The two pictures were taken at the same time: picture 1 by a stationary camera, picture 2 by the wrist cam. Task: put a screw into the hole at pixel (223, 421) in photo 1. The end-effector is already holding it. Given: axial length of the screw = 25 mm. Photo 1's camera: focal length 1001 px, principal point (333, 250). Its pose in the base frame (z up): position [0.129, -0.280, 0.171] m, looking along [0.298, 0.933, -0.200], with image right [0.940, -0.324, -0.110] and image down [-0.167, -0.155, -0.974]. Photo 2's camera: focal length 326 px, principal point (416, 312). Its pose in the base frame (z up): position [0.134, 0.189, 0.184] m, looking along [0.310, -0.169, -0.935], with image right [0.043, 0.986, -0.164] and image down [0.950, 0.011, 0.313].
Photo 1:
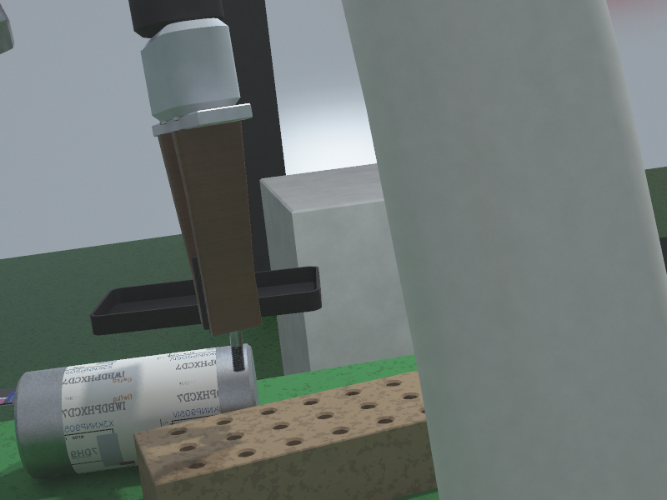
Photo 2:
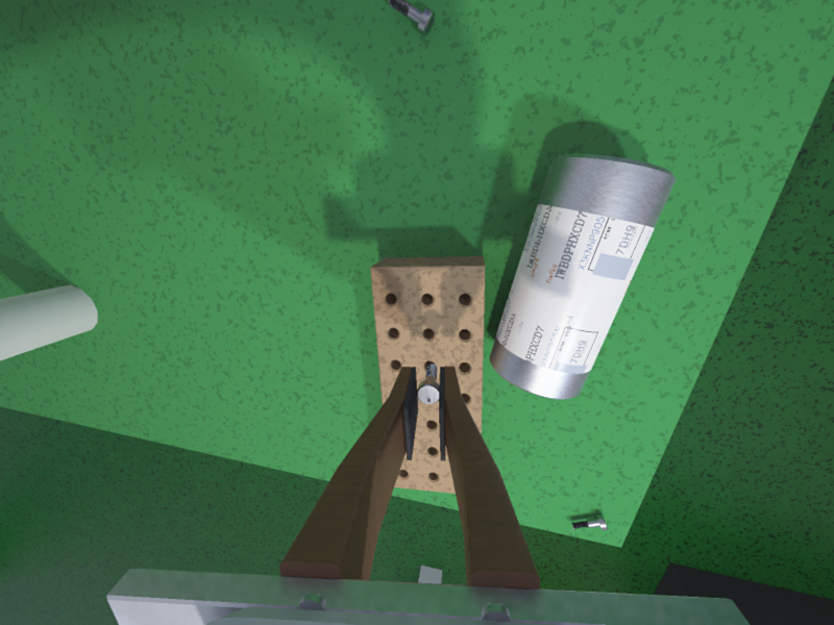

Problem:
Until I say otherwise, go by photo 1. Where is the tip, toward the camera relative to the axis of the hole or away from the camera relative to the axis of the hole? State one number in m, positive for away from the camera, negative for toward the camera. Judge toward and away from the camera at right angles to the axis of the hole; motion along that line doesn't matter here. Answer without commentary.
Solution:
-0.015
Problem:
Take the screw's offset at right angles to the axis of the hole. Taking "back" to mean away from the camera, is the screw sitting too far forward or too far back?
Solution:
too far forward
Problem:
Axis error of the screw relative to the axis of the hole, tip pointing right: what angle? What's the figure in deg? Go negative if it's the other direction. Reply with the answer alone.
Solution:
-2
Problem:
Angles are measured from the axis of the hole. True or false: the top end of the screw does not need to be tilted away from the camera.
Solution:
True
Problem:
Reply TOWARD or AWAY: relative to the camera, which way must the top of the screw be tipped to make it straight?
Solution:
TOWARD
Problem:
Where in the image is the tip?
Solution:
(239, 370)
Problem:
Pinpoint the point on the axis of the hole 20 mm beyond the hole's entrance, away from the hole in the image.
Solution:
(218, 382)
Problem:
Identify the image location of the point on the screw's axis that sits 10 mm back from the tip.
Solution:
(237, 349)
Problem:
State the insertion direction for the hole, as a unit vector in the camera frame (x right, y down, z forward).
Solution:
[0.11, 0.97, 0.20]
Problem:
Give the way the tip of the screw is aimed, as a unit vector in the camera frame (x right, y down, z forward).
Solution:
[0.08, 0.99, 0.14]
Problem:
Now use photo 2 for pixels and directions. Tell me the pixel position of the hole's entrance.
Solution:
(464, 335)
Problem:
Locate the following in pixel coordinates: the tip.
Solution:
(432, 368)
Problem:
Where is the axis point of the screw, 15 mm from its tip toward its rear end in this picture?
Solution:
(430, 383)
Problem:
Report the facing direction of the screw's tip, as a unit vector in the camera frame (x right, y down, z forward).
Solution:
[0.12, -0.35, 0.93]
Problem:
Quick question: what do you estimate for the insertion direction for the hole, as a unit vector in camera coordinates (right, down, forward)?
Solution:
[0.16, -0.31, 0.94]
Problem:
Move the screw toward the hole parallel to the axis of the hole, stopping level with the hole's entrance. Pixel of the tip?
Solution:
(437, 346)
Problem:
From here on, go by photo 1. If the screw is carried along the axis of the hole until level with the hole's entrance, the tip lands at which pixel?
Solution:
(247, 428)
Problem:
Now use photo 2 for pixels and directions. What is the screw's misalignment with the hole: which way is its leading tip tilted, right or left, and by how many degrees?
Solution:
Left, 3 degrees
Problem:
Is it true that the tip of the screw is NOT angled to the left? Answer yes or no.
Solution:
no
